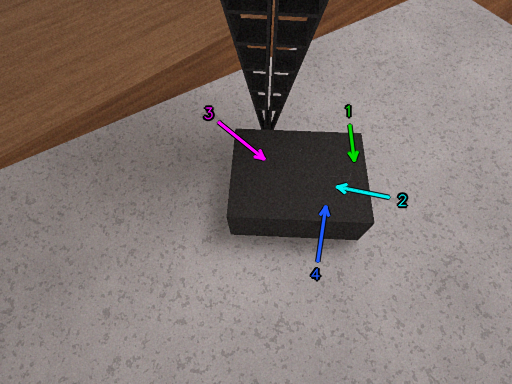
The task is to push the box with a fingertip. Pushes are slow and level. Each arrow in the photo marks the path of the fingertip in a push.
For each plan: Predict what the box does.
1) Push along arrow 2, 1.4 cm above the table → It slides along with almost no turn.
